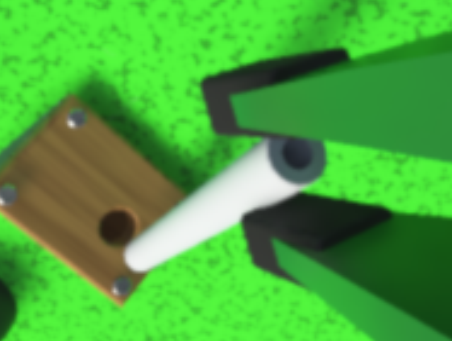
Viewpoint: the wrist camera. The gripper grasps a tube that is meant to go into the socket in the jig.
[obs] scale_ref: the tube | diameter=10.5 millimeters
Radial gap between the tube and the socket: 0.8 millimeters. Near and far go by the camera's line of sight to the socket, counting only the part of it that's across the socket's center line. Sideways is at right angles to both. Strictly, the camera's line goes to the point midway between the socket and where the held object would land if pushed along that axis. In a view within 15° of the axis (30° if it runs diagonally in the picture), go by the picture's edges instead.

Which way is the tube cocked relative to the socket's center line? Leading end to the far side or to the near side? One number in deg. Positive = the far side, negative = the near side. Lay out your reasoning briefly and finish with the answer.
Leading end at x=141, y=254
50 mm back along its center line: x=175, y=232
If it were straight, that would be at x=196, y=286
The difference has a component of 41.2 px to the near side
At about 3.53 px/mm, that's 41.2 / 3.53 = 11.7 mm
Its back end leans asin(11.7 / 50) = 14° that way, so its leading end points to the far side
So: 14
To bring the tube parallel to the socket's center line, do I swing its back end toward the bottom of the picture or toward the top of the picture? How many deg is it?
down, 11°
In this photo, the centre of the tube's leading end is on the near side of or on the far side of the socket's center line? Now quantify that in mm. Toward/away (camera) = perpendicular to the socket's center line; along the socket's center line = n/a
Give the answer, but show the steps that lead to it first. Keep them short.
Leading end at x=141, y=254, socket at x=118, y=227
Gap along the axis ≈ 5.8 mm
Pushed straight in, it lands at x=136, y=251
Its miss has a component of 27.3 px to the far side
Scale that way ≈ 2.91 px/mm
Offset = 27.3 / 2.91 = 9.4 mm
So: far side, 9.4 mm
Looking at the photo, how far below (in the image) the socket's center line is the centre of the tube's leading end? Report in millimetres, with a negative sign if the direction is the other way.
3.9
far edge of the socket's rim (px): x=134, y=236
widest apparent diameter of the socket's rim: 38 px
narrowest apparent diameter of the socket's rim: 35 px
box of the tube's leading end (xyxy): [124, 237, 157, 270]
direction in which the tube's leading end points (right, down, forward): [-0.37, 0.30, 0.88]
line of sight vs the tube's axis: 12°
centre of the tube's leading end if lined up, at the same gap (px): x=123, y=229
